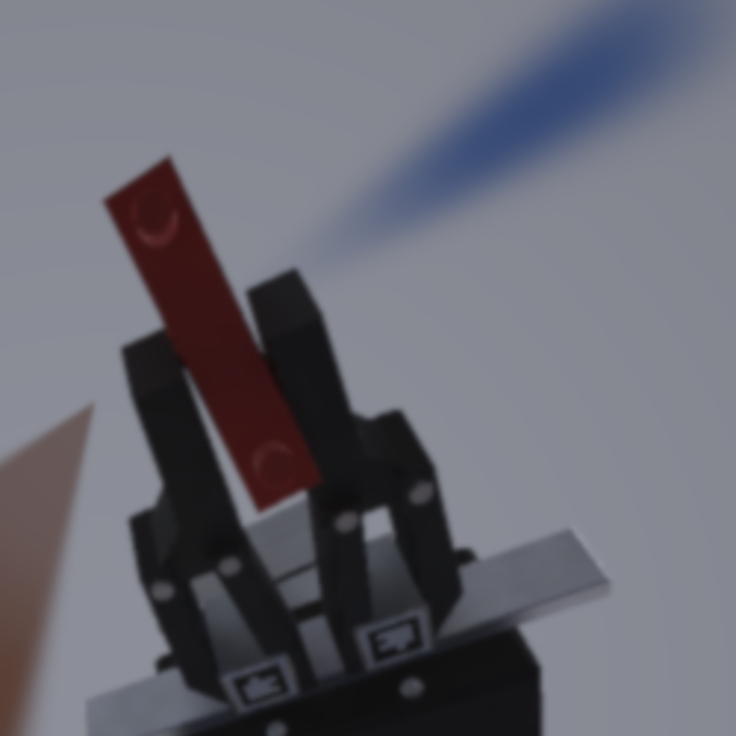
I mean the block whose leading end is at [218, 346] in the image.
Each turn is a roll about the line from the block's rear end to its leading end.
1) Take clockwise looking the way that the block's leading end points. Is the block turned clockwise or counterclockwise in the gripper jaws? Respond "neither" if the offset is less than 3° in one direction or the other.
clockwise
